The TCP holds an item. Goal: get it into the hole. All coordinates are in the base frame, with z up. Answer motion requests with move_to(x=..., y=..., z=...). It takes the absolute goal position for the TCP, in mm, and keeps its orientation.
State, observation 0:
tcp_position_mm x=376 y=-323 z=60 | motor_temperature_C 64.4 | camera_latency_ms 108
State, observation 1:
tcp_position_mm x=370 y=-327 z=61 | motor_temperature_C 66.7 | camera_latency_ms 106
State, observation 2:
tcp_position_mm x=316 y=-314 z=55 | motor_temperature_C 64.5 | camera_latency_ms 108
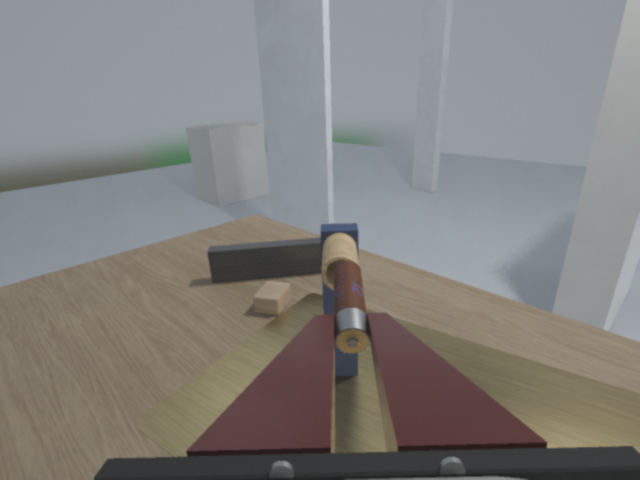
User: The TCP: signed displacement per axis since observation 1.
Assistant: x=-54 y=13 z=-6
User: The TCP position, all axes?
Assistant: x=316 y=-314 z=55
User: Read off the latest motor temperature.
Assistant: 64.5 C
